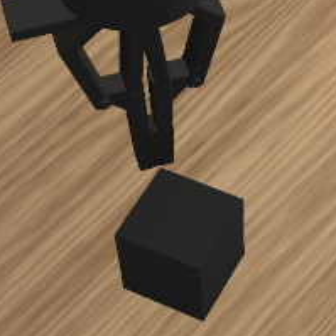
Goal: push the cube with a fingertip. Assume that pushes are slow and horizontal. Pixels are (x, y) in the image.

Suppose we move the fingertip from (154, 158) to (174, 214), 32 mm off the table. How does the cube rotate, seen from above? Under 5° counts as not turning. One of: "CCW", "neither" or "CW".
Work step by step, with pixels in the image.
In the image, it goes mostly down.
The center of mass is at (182, 244). Projected to the push's height, it's at (181, 233).
The push's line passes through the center of mass.
Pushing down, through the center of mass, slides it with almost no turn.
Answer: neither
